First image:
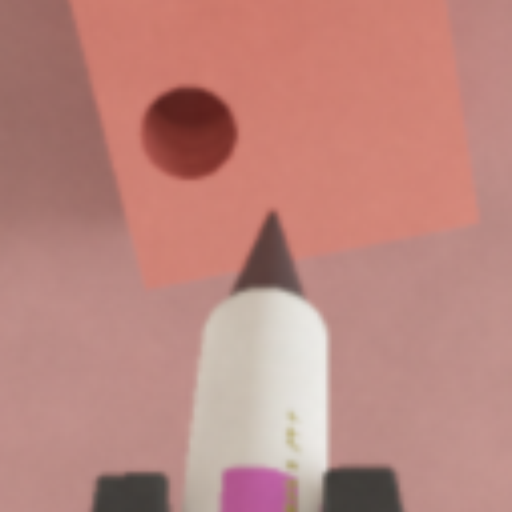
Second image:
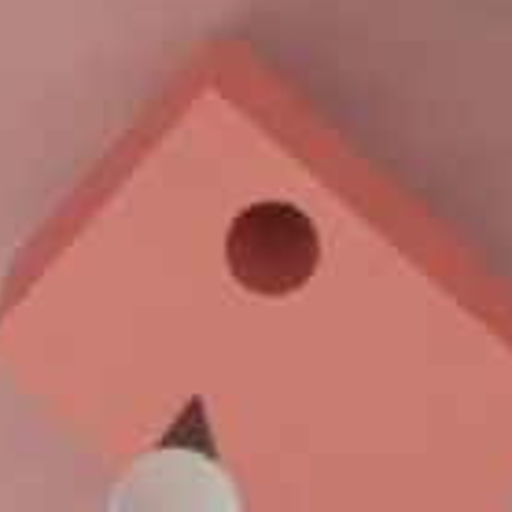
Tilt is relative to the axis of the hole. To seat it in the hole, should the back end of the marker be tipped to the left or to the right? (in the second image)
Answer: right

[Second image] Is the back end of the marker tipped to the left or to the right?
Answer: left

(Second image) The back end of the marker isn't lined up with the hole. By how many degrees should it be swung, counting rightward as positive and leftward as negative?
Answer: +2°

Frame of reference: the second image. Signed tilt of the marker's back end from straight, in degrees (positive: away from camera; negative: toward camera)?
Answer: -8°

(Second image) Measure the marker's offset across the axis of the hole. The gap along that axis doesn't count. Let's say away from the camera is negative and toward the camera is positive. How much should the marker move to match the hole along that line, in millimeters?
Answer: +6.7 mm

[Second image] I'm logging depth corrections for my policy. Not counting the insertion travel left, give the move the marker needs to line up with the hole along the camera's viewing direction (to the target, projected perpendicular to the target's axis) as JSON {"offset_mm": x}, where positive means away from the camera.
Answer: {"offset_mm": -6.7}

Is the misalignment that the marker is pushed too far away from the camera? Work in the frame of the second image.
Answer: Yes

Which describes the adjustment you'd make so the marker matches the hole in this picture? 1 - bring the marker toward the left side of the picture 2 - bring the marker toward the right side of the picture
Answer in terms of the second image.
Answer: 2

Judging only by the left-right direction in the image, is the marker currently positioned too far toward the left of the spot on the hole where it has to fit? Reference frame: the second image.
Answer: Yes

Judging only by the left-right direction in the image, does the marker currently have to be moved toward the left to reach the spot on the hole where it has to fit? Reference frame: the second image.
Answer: No
